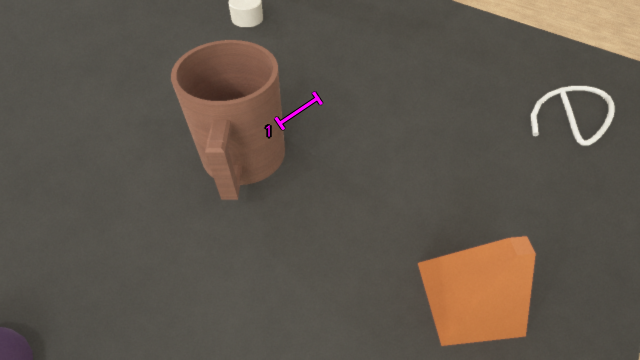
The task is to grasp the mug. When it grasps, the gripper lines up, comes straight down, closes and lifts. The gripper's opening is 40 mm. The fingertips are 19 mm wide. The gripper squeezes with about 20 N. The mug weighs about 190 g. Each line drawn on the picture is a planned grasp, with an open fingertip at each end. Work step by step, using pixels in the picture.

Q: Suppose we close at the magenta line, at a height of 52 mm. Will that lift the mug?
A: Open fingertips: [279, 123] and [317, 98]
Way in: a finger hits the mug at [271, 84].
Answer: No.
